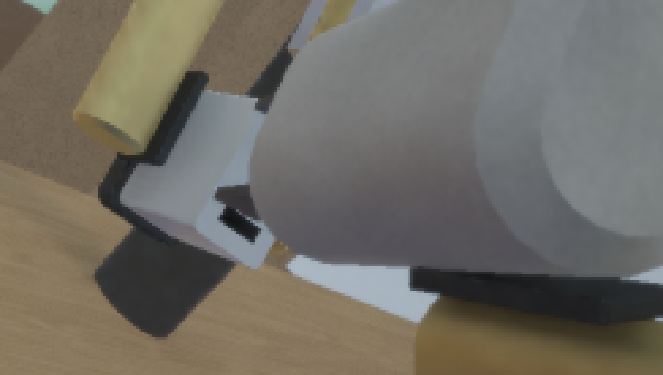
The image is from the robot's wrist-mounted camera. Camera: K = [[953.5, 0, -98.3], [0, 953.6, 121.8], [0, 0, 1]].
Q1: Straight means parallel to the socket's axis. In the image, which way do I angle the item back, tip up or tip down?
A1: Tip up
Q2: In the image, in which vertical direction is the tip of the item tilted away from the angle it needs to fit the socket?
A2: Down
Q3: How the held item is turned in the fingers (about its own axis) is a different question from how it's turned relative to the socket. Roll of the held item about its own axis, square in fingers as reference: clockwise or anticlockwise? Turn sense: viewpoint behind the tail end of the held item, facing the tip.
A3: Clockwise
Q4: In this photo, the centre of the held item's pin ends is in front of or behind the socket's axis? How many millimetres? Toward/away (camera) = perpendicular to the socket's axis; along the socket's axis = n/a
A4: In front, 11 mm
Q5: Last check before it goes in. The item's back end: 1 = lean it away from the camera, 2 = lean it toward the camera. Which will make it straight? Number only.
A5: 1
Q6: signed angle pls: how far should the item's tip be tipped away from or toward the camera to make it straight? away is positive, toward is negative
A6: -17°
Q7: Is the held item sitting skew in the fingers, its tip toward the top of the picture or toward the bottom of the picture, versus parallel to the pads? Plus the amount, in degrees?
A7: Down, 7 degrees
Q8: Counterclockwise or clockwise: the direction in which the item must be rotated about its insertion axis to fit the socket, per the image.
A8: clockwise
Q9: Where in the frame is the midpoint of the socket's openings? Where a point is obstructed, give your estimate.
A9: (262, 185)
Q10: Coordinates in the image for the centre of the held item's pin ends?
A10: (256, 159)
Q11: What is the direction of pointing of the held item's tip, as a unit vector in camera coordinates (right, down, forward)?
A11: [-0.07, 0.12, 0.99]
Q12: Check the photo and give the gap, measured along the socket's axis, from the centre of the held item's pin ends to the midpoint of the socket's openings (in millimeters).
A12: 11 mm
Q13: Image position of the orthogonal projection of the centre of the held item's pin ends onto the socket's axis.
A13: (317, 200)
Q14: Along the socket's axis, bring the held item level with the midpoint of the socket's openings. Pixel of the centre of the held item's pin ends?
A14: (204, 147)
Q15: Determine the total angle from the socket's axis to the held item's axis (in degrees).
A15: 20 degrees
